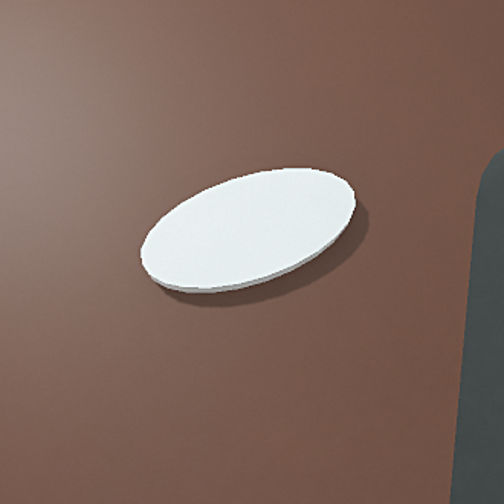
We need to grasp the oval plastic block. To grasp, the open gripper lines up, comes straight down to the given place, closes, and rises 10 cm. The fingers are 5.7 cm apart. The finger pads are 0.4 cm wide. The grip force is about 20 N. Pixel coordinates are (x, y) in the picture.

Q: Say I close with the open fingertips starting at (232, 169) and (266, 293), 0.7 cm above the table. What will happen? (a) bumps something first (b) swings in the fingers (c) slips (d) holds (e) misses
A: d
